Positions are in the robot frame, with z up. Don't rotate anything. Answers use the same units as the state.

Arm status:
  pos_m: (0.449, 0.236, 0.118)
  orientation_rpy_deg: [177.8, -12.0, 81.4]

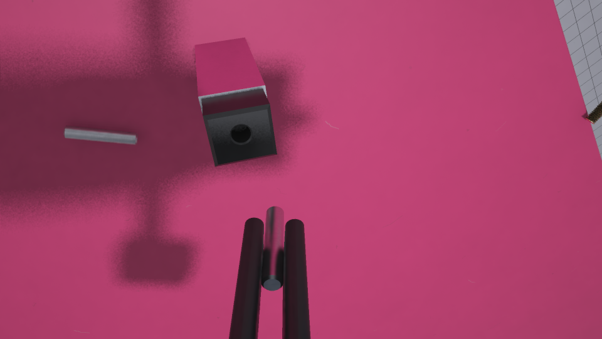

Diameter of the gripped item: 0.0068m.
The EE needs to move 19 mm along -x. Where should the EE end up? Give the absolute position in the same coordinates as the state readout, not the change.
(0.430, 0.236, 0.118)
